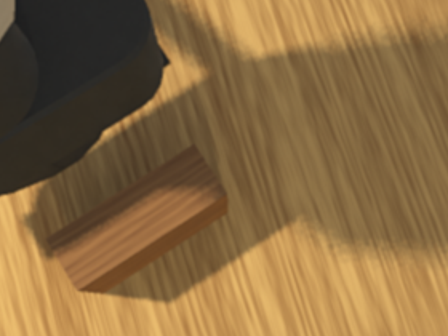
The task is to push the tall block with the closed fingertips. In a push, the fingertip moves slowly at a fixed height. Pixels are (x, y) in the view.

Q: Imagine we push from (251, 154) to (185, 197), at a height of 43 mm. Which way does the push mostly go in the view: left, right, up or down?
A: left

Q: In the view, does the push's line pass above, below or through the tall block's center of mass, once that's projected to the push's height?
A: Through it

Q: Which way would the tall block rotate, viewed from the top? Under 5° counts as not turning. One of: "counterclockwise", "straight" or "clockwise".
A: straight
